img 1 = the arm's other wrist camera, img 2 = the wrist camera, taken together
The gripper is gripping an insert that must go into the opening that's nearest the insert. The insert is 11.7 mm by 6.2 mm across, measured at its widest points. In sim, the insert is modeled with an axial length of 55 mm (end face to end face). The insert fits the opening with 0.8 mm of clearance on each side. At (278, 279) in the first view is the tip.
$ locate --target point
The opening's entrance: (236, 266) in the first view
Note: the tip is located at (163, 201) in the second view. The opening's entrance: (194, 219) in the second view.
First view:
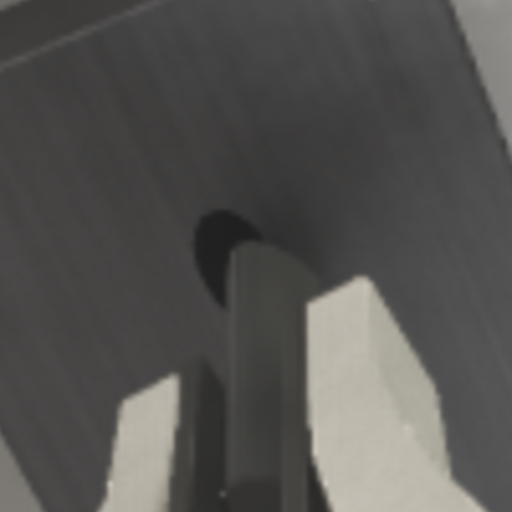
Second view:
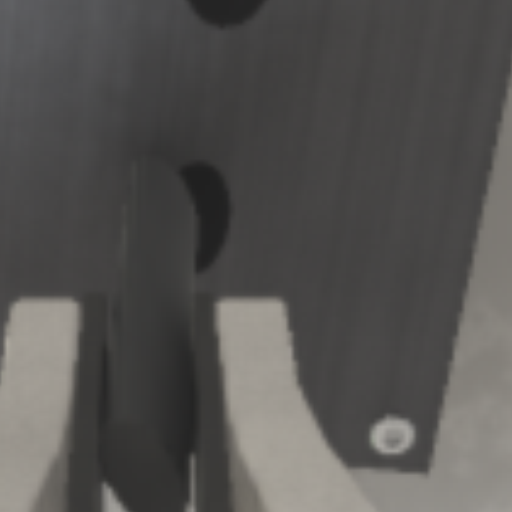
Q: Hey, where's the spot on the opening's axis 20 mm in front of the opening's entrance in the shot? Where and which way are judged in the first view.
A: (232, 348)
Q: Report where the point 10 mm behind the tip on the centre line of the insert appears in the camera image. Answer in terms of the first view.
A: (279, 314)
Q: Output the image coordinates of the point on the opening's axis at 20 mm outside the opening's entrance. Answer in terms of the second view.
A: (199, 295)
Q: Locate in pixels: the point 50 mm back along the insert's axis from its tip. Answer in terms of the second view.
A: (145, 445)
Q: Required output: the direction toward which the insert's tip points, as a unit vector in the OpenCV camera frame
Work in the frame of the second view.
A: [0.00, -0.44, 0.90]
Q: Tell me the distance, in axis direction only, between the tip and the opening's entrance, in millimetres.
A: 1.8 mm
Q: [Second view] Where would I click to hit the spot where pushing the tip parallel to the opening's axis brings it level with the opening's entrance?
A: (162, 195)
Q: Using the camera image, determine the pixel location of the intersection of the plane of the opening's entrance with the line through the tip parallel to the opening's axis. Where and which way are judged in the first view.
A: (278, 273)
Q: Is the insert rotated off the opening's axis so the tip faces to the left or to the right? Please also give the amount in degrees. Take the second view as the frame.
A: Right, 2°
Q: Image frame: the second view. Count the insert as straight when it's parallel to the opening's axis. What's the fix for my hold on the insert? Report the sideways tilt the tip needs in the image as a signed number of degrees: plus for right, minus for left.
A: -2°
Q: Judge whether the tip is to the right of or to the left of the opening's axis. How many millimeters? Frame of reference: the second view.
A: Left, 3.3 mm
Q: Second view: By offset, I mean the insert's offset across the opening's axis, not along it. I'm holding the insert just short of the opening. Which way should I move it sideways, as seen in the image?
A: Right.
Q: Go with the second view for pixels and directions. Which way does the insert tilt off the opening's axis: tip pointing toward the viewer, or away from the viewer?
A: Toward
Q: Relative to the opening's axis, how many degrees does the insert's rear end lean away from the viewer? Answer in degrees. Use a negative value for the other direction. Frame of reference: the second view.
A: 2
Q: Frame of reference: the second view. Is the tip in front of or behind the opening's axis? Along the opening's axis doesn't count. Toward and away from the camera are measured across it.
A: In front
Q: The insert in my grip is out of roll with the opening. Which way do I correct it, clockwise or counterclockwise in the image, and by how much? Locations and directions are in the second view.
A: Clockwise, by 30°.
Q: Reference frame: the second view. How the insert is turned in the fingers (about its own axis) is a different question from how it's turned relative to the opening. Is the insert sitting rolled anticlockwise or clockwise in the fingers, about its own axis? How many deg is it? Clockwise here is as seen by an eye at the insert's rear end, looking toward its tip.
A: Anticlockwise, 23°
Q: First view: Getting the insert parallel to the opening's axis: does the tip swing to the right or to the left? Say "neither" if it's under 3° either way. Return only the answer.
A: neither
